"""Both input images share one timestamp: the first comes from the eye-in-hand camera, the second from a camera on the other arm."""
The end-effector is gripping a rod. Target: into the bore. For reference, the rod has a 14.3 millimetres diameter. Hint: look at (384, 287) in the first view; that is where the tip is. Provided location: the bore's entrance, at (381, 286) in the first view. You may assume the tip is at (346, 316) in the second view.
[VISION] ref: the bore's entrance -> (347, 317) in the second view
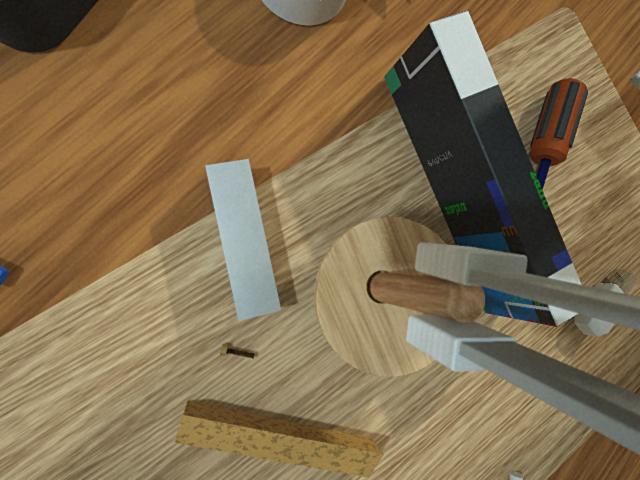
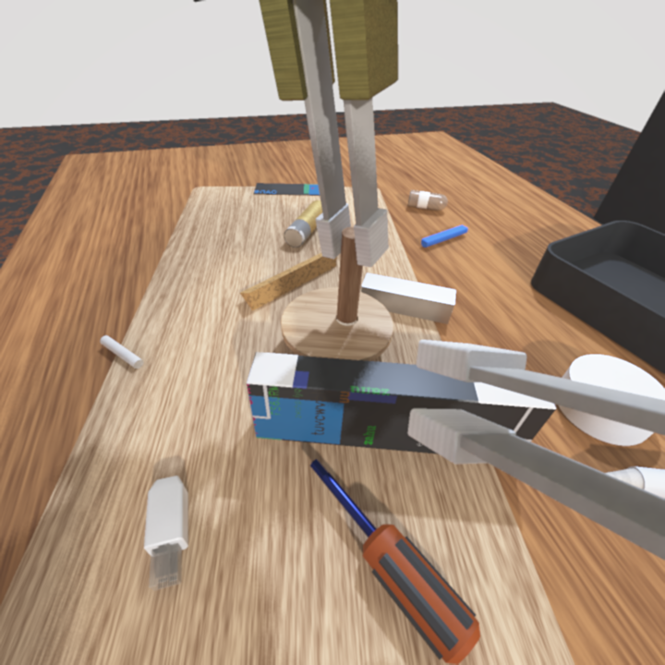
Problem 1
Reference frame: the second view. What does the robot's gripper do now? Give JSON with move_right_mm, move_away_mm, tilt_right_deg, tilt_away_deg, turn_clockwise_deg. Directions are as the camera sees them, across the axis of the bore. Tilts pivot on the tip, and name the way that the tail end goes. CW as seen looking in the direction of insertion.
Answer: {"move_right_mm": 0.3, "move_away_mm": 0.5, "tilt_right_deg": 0, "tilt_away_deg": 0, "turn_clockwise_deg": 0}
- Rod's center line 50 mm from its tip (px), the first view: (441, 296)
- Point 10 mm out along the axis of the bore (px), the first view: (390, 288)
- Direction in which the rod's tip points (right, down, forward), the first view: [-0.24, 0.06, 0.97]
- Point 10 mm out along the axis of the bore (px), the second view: (348, 306)
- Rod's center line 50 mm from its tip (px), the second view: (352, 253)
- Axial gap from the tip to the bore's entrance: 1.6 mm
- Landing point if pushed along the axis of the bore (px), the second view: (346, 318)
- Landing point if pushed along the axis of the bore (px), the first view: (383, 287)
